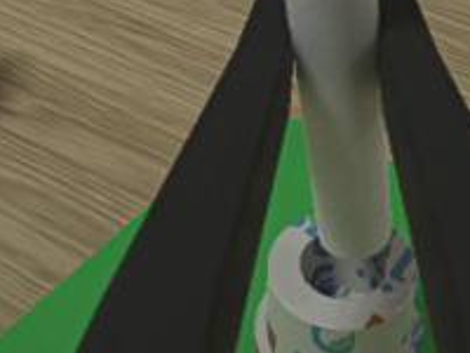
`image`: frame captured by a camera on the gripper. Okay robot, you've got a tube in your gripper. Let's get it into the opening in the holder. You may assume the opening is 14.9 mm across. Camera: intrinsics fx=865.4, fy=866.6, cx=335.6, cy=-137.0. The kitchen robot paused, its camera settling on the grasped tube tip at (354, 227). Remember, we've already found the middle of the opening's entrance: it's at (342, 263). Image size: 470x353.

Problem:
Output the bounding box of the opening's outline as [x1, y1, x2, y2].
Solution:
[299, 230, 385, 299]
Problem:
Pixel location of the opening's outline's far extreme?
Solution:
(344, 230)
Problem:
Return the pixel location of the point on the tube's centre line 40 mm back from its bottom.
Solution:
(335, 43)
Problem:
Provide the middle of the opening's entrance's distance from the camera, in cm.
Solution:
16.4 cm
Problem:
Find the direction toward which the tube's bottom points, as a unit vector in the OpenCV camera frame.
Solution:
[0.08, 0.87, 0.49]
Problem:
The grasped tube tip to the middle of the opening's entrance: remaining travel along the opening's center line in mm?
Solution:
9.7 mm
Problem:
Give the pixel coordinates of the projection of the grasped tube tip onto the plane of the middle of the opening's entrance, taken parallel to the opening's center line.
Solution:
(351, 271)
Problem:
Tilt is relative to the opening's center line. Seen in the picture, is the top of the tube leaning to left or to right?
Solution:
left
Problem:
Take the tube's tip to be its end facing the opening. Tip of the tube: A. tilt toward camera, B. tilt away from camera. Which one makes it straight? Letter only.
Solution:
A
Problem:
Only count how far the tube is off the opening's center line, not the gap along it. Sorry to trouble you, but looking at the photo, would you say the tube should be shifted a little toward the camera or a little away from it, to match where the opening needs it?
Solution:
away
